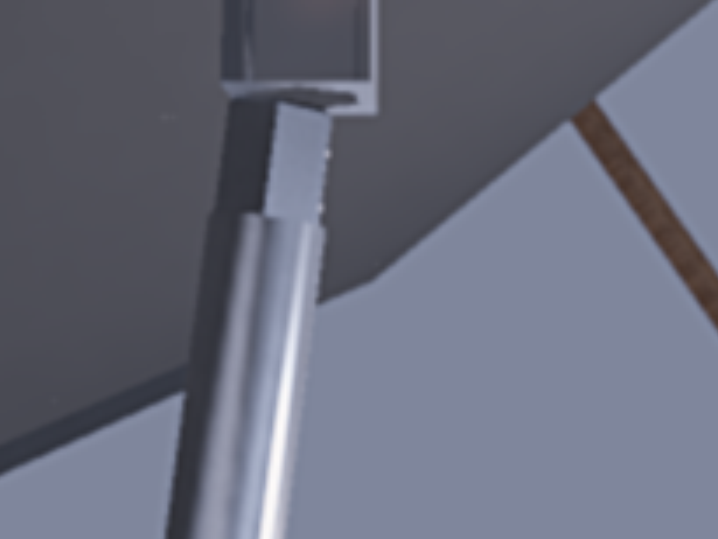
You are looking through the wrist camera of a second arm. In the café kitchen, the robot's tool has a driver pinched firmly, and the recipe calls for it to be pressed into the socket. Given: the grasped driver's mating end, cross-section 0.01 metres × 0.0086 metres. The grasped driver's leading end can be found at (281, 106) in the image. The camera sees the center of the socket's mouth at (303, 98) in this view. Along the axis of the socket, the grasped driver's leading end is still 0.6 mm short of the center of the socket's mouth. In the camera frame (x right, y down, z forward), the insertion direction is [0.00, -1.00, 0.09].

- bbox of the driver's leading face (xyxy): [237, 96, 325, 116]
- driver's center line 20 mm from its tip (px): (251, 338)
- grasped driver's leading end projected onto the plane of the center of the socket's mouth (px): (281, 99)
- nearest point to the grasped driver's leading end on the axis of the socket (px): (303, 106)
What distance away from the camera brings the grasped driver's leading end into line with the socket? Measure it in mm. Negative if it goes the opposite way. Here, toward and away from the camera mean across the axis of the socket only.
-0.3
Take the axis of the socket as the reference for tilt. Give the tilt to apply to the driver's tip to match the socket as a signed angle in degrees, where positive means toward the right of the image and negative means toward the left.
-7°
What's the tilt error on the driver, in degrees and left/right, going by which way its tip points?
7° right
